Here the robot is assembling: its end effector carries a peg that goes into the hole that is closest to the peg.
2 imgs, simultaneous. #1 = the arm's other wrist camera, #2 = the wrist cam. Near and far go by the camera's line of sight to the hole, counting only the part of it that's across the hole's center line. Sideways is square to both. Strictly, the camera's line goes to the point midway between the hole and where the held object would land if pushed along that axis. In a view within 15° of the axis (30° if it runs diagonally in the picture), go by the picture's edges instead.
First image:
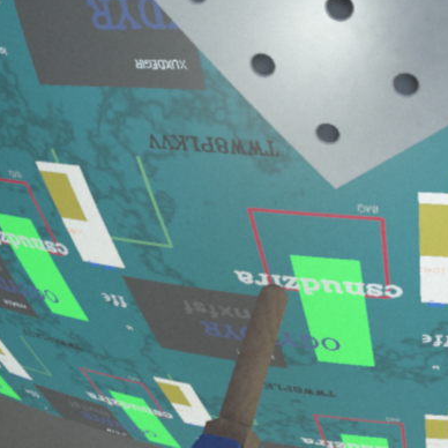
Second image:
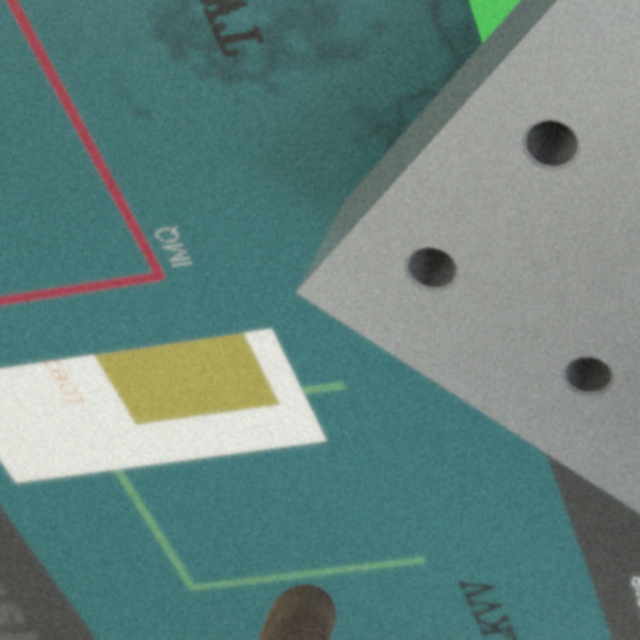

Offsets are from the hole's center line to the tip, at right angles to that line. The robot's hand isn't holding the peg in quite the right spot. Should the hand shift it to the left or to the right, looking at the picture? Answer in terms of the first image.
It should shift it to the left.
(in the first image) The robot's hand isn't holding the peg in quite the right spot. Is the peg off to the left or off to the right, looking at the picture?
It's off to the right.
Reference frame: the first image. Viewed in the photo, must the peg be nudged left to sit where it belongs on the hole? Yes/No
Yes
